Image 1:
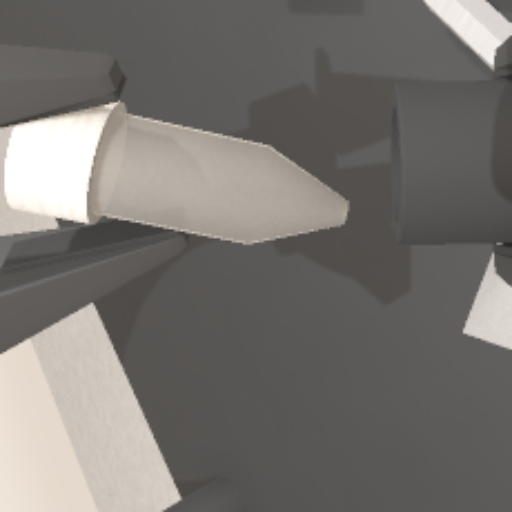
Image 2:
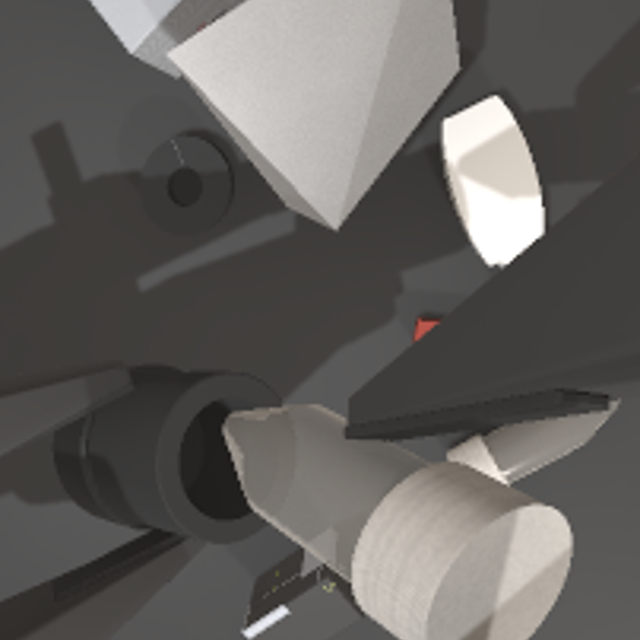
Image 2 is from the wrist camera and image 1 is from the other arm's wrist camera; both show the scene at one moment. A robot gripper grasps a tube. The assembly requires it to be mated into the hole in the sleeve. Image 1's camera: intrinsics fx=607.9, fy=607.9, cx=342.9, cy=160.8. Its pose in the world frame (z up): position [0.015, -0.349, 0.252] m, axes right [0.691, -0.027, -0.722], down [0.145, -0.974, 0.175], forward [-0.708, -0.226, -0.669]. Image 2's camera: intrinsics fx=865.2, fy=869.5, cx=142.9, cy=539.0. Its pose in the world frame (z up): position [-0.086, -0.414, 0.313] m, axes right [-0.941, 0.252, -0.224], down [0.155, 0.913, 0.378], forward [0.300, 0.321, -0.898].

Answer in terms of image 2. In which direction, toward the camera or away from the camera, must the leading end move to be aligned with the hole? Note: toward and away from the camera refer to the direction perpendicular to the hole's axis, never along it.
away
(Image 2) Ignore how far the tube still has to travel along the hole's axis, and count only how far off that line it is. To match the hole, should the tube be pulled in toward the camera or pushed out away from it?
Pushed out
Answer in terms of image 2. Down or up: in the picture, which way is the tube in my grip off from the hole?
up
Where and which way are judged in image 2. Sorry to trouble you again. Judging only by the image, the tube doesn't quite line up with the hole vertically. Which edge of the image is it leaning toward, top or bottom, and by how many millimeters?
Top, 5.6 mm
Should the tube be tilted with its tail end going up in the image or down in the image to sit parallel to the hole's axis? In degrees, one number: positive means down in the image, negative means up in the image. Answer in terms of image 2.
-17
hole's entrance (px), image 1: [395, 164]
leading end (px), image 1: [345, 212]
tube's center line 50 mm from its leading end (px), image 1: [60, 153]
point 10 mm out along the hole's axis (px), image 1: [341, 165]
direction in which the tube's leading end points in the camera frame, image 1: [0.97, 0.22, 0.15]
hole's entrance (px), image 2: [230, 459]
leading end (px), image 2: [235, 425]
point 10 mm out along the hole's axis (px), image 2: [266, 464]
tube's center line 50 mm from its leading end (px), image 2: [470, 574]
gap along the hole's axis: 9.4 mm
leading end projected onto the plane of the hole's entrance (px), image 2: [202, 422]
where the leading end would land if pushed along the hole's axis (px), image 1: [397, 211]
